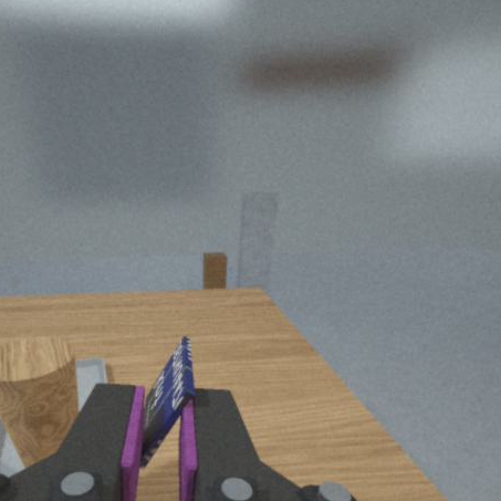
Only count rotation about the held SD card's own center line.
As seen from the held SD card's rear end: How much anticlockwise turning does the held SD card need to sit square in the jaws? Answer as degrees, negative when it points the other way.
+26

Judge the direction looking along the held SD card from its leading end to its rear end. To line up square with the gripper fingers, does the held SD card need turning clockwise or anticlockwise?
Clockwise

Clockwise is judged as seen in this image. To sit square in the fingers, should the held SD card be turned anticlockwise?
Yes

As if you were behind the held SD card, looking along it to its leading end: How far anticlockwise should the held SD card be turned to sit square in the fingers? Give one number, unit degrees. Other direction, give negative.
+26
